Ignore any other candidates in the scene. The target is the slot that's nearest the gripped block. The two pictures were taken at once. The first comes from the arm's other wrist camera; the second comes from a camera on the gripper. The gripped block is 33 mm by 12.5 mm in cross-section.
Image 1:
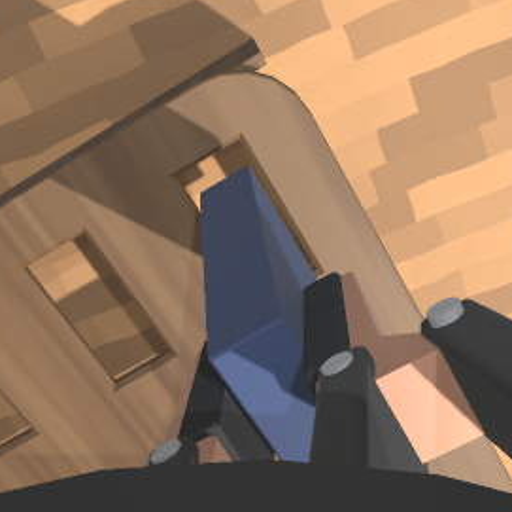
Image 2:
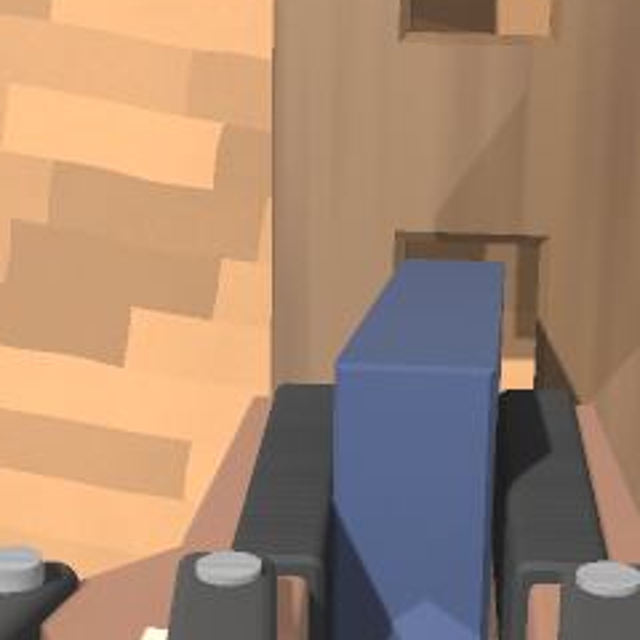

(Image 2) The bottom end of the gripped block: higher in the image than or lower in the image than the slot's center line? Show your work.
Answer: Tip at [450, 392], slot at [467, 390]
Gap along the axis ≈ 7.9 mm
Pushed straight in, it lands at [452, 380]
Its miss has a component of 9.1 px up in the image
Scale that way ≈ 7.58 px/mm
Offset = 9.1 / 7.58 = 1.2 mm
=> higher
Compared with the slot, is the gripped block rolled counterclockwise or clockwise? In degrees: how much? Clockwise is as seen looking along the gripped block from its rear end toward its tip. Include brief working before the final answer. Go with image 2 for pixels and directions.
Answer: Across its tip, its midline runs from [403, 390] to [496, 393]
Matched to the slot, that would run from [403, 390] to [496, 393]
So it's rolled about 0°
=> 0 degrees
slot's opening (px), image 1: [249, 226]
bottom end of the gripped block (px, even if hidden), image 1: [260, 237]
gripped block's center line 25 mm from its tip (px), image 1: [270, 280]
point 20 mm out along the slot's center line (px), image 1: [254, 257]
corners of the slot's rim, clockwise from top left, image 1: [175, 178], [239, 140], [317, 271], [257, 305]
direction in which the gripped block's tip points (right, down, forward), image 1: [-0.10, -0.47, 0.88]
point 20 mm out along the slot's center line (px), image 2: [461, 421]
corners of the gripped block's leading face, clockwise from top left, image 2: [407, 262], [501, 265], [491, 517], [400, 513]
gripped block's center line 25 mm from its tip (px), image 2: [440, 432]
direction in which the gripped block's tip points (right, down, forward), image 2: [0.06, -0.24, 0.97]
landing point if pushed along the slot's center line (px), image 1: [258, 226]
